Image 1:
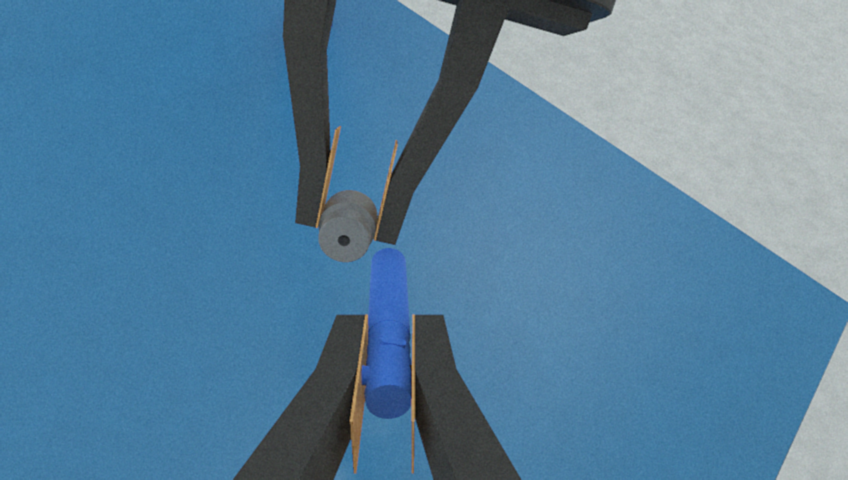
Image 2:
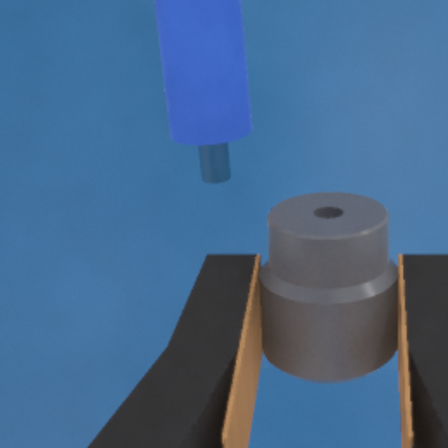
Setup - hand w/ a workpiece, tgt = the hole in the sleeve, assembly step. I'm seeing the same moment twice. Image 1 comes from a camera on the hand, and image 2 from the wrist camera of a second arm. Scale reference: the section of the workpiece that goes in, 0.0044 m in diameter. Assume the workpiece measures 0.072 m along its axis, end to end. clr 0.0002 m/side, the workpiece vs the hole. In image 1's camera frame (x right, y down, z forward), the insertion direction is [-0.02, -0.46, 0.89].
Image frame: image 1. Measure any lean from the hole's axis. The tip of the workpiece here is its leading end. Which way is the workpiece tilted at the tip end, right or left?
Left
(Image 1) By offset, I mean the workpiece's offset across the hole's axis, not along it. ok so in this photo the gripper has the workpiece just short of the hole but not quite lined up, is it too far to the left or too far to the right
too far to the right
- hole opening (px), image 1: (343, 240)
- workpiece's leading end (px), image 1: (388, 253)
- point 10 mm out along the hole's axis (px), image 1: (340, 253)
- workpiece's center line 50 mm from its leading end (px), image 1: (388, 342)
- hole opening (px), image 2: (328, 212)
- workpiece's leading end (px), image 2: (216, 178)
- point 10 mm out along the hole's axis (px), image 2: (327, 150)
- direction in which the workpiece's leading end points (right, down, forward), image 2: [0.04, 0.95, 0.31]
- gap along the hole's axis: 0.6 cm
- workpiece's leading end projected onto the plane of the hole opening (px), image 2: (218, 218)
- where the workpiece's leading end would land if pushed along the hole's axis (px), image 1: (389, 244)
